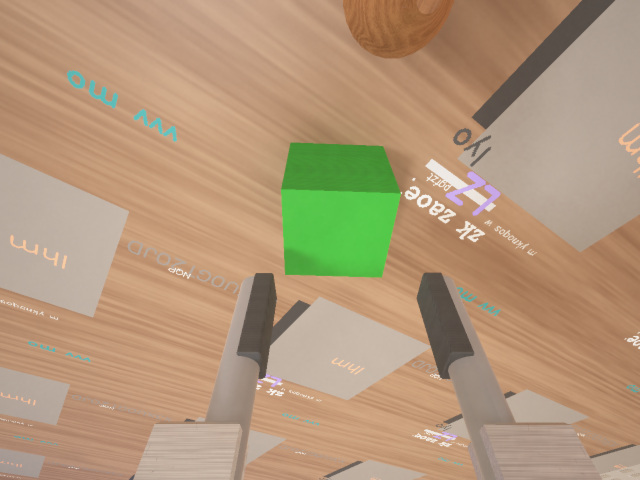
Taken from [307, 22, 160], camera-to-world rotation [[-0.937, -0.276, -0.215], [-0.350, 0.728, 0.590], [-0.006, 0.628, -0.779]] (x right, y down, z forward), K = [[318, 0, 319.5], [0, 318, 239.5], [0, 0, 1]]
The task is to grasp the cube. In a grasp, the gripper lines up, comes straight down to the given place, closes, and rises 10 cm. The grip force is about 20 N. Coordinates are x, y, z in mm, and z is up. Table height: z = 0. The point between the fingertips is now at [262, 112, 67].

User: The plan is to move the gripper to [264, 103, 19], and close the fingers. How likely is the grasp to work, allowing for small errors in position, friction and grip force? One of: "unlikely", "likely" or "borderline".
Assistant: borderline

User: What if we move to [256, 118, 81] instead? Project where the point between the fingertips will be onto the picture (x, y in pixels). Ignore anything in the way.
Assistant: [356, 323]

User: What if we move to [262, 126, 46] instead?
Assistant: [333, 272]

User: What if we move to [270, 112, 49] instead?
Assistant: [329, 252]

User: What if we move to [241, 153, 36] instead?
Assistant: [348, 300]
